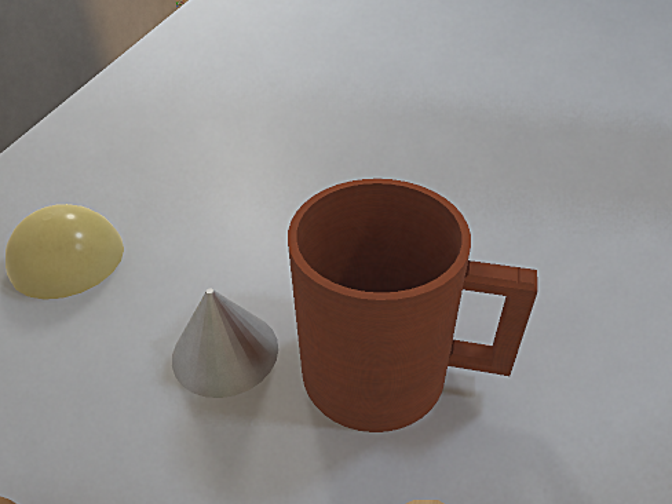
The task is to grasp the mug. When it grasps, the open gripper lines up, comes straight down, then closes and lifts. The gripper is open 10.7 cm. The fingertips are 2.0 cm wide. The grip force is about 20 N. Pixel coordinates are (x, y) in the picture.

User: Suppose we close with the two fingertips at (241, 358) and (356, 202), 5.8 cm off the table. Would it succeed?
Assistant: No
